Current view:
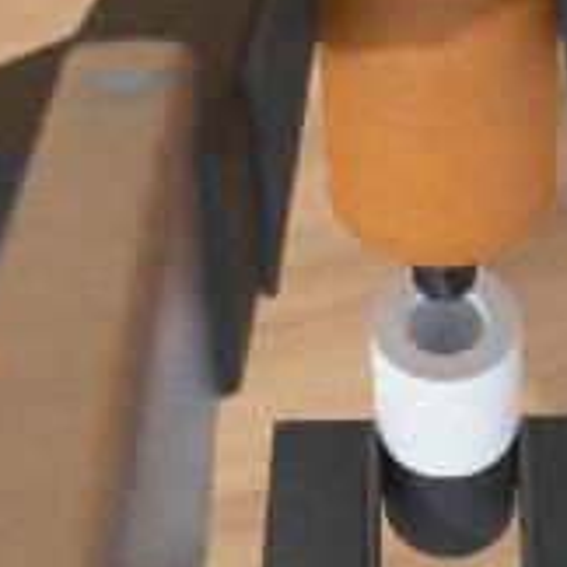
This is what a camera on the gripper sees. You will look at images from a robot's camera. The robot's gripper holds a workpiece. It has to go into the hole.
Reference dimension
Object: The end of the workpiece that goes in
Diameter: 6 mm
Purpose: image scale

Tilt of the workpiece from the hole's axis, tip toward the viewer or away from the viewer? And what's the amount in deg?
0 degrees
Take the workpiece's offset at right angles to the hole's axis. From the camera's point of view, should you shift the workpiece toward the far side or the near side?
The near side
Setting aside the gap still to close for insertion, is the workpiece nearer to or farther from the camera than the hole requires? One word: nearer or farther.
farther
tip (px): (444, 279)
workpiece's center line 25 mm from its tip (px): (439, 77)
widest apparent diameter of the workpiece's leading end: 62 px
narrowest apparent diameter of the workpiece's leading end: 49 px
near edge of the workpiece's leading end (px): (445, 304)
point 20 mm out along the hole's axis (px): (441, 166)
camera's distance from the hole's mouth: 14.4 cm
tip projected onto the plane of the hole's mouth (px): (445, 307)
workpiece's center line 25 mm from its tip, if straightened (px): (439, 77)
